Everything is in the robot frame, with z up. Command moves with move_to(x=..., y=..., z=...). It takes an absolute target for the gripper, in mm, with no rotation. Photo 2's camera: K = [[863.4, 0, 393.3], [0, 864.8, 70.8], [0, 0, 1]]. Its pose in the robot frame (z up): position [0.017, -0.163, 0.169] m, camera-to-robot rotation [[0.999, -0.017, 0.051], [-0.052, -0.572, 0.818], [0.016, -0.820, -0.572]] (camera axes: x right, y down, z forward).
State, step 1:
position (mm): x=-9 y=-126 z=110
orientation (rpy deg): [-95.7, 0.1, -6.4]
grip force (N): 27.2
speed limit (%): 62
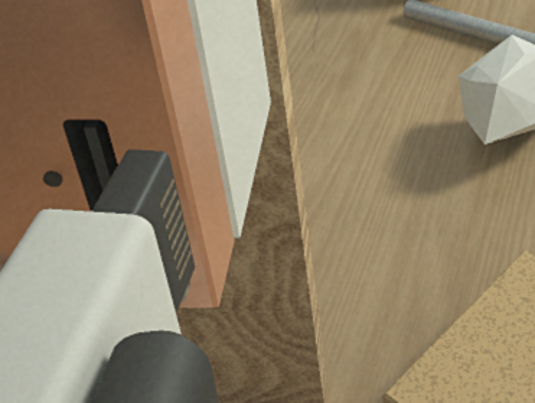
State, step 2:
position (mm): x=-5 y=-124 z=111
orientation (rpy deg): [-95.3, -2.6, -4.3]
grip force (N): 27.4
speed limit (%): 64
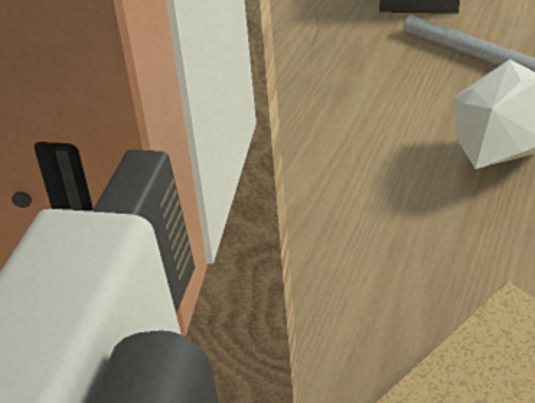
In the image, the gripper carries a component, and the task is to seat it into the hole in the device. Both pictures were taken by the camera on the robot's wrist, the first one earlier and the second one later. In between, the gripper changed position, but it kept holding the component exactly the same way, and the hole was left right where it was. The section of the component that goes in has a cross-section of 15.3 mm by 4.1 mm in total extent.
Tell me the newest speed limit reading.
64%
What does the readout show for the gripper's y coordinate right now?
-124 mm
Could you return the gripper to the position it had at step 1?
move_to(x=-9, y=-126, z=110)
